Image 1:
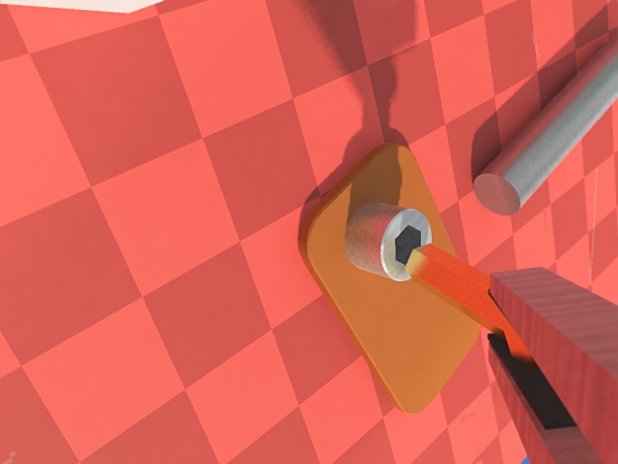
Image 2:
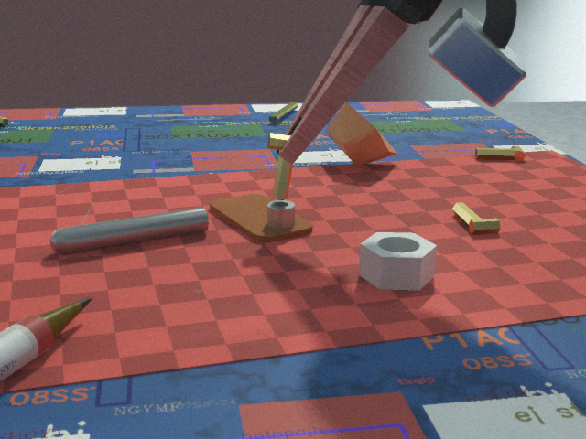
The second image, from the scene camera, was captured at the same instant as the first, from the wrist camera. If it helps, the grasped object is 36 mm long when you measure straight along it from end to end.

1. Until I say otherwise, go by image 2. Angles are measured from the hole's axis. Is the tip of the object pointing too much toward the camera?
Yes
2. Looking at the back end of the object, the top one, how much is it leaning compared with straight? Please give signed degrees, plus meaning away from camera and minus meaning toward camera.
+9°
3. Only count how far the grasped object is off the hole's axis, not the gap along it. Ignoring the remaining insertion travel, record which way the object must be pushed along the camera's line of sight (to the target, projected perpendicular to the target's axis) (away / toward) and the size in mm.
Toward, 3 mm
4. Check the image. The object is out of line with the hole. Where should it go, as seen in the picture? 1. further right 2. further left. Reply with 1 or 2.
1
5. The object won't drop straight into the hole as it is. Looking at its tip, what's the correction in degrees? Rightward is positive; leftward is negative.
+9°
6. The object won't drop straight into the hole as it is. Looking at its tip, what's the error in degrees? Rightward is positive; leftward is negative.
-9°
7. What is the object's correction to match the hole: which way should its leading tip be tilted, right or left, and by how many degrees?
Right, 9 degrees
